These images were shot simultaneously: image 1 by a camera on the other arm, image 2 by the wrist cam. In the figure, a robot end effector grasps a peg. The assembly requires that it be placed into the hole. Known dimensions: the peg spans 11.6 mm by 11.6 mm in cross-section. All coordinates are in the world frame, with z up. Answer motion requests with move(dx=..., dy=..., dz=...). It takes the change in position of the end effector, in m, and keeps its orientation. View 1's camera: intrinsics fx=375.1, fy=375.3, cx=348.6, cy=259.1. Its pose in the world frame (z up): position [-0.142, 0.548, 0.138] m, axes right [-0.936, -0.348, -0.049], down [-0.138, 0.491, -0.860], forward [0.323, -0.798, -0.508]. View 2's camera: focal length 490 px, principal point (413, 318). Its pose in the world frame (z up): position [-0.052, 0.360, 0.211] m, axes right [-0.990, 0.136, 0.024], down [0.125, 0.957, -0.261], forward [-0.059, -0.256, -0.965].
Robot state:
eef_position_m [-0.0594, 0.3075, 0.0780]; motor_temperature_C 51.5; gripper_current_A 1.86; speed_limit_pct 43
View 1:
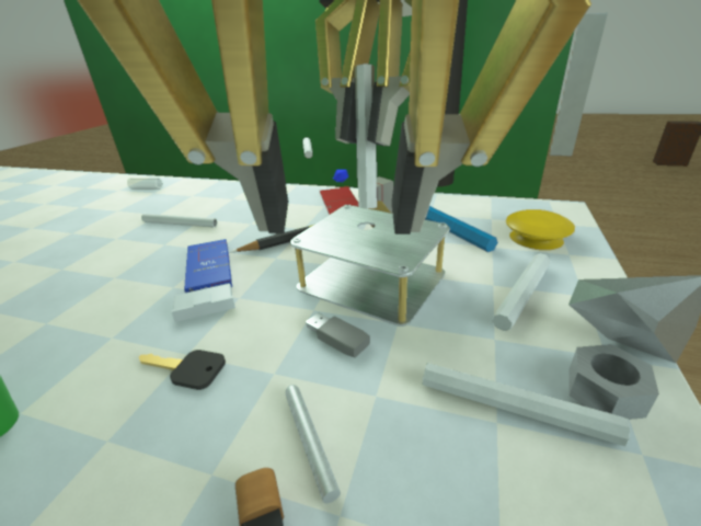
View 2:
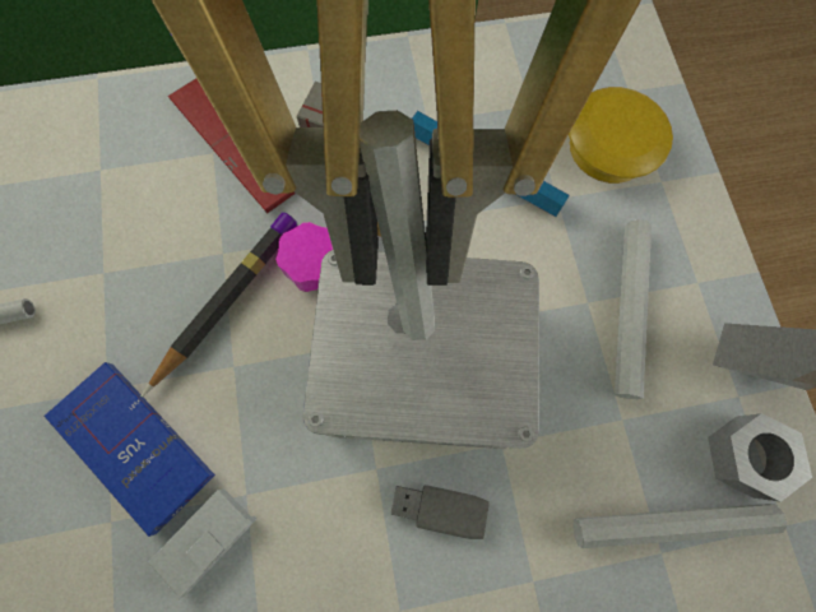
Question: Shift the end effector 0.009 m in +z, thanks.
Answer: move(dx=0.0000, dy=0.0000, dz=0.0090)
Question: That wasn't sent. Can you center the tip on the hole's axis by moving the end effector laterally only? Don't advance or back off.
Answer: move(dx=0.0046, dy=-0.0090, dz=0.0000)
